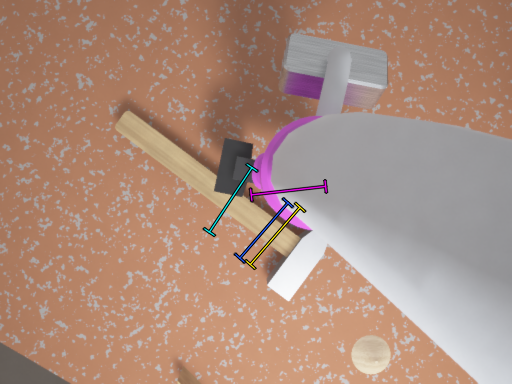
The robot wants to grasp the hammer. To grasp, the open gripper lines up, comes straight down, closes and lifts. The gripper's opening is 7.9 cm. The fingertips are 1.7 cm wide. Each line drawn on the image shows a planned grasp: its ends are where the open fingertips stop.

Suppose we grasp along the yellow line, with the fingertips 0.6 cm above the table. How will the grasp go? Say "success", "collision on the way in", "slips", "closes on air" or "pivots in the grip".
success

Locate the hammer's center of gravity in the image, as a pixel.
(289, 248)
